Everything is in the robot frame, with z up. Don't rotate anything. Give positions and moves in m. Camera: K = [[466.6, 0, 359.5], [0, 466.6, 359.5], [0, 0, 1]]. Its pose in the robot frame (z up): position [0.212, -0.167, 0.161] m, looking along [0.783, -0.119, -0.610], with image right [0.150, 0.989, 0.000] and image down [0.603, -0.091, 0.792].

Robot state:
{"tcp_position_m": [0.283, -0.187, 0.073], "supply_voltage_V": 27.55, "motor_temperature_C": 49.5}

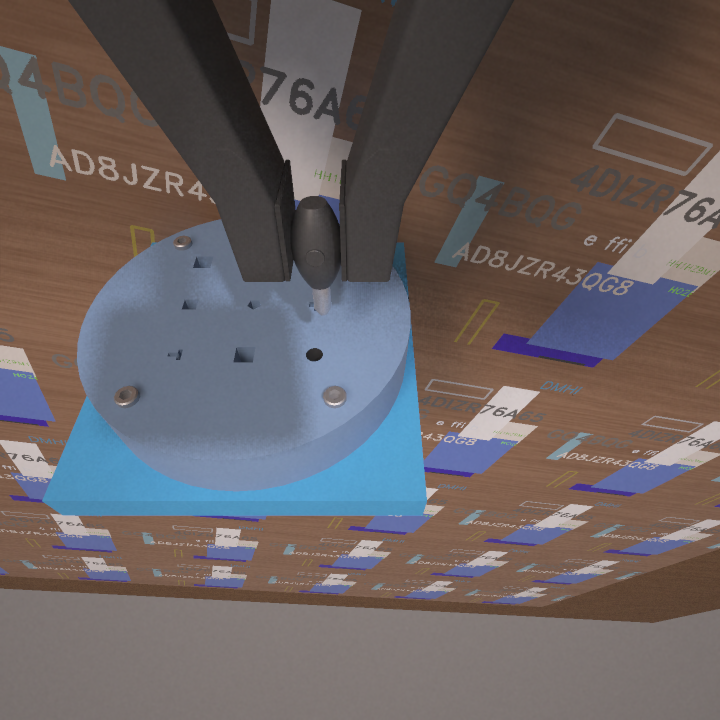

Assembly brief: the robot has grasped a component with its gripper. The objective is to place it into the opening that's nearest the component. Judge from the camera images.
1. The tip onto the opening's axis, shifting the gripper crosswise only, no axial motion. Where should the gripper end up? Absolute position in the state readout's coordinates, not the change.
[0.282, -0.191, 0.073]

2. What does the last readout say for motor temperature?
49.5 C
